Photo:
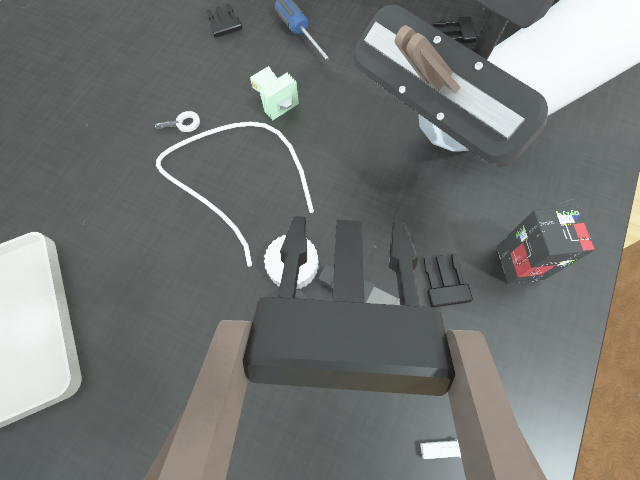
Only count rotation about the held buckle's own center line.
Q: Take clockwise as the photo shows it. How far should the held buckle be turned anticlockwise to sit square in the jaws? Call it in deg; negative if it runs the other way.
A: 2
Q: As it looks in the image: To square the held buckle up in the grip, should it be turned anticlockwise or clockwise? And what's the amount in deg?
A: anticlockwise, 2°
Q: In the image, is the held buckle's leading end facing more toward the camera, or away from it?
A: away
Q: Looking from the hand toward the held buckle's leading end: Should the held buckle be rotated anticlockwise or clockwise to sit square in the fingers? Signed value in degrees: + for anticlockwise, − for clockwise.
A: 2
